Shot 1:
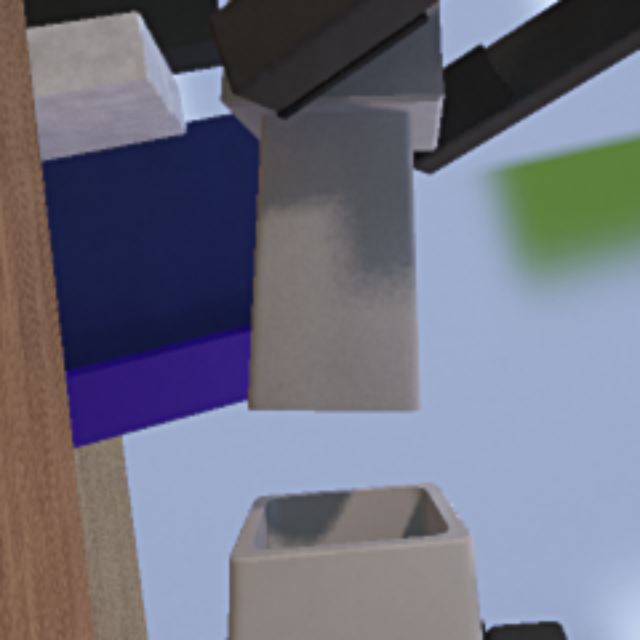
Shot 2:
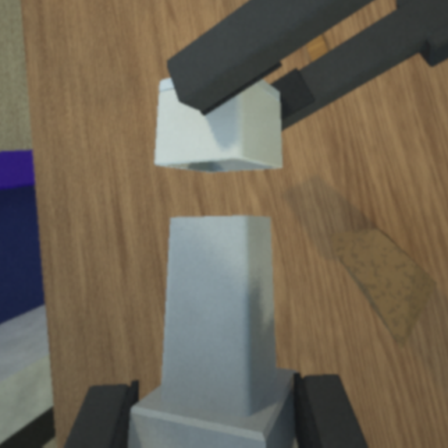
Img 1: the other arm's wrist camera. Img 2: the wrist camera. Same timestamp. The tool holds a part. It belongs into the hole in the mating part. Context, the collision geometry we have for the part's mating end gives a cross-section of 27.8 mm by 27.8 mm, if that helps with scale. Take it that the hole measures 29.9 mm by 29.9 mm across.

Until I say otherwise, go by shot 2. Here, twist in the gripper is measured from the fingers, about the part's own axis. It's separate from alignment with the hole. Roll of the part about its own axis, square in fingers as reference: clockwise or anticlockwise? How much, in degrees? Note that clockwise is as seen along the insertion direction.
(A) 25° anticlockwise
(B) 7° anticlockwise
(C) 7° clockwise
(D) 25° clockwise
A
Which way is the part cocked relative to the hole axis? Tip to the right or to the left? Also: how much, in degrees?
0°
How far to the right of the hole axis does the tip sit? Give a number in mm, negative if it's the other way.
1
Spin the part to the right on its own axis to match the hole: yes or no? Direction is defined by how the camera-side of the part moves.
no
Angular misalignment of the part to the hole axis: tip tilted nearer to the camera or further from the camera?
further
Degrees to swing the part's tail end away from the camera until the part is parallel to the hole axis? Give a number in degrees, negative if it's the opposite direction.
4
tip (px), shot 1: [341, 398]
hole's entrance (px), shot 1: [349, 514]
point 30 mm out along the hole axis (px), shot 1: [341, 324]
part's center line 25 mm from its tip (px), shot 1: [342, 253]
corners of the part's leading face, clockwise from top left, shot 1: [244, 410], [280, 387], [419, 388], [420, 412]
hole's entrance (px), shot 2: [221, 166]
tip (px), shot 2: [223, 217]
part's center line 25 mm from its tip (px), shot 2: [222, 297]
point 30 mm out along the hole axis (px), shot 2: [220, 255]
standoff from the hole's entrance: 18 mm
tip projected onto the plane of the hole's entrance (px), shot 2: [223, 166]
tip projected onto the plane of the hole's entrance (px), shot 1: [346, 515]
